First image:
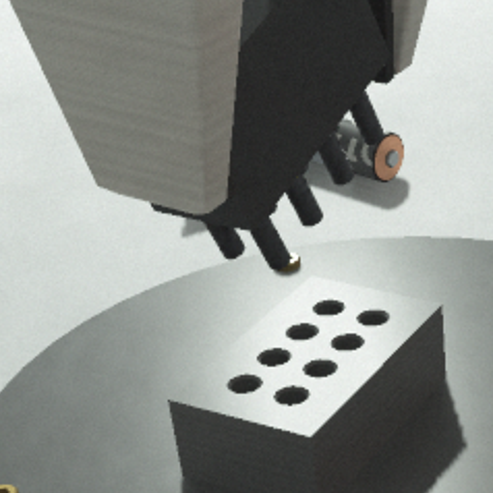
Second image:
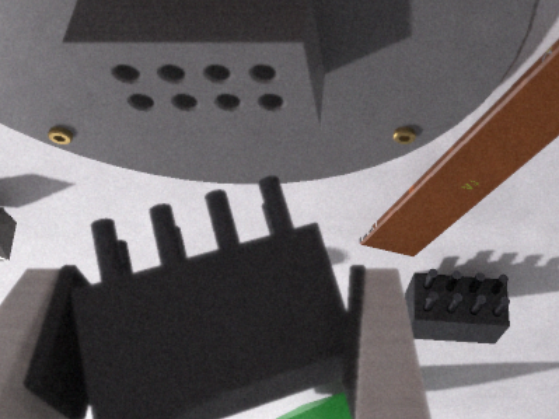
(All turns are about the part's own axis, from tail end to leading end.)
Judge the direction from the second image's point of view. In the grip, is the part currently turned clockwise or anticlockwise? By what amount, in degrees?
Clockwise, 8°

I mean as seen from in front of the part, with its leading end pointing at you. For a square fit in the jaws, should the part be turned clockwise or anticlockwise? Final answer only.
Clockwise

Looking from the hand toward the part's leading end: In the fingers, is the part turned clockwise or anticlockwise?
Clockwise

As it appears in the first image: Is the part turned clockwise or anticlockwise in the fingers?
Clockwise
